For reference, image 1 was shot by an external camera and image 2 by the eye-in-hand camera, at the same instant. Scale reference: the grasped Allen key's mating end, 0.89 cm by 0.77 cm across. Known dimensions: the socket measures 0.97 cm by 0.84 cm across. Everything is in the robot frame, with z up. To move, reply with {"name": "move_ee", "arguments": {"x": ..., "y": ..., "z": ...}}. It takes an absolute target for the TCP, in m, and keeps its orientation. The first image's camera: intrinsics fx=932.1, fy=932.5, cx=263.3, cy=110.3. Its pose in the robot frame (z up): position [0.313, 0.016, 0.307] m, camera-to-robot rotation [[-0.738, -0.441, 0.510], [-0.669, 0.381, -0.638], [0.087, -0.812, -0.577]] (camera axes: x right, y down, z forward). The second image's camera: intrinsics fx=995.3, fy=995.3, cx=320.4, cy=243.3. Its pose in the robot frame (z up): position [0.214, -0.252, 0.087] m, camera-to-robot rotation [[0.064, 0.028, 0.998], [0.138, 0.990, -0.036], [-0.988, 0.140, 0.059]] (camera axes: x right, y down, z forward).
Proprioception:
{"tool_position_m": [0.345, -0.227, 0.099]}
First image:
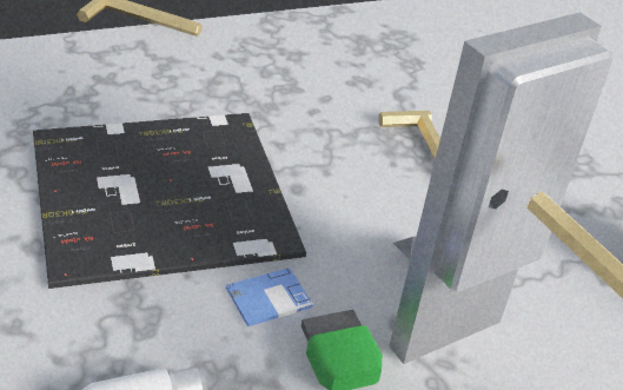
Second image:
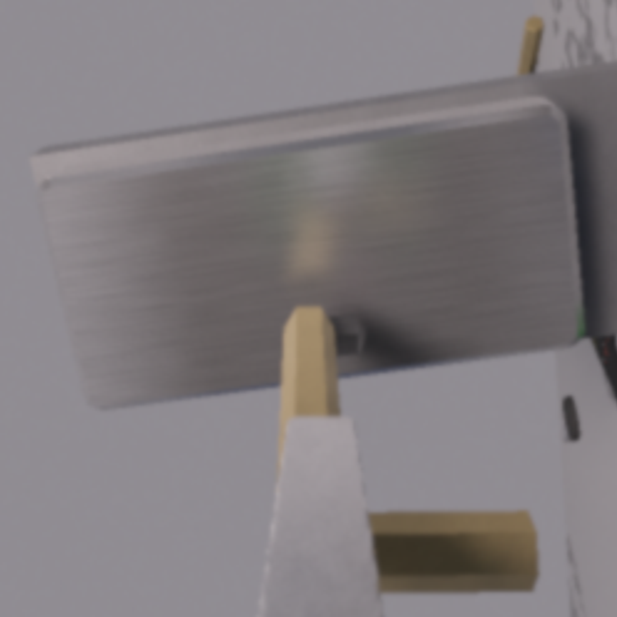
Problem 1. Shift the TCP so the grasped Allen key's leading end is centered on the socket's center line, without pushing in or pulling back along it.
{"name": "move_ee", "arguments": {"x": 0.347, "y": -0.221, "z": 0.094}}
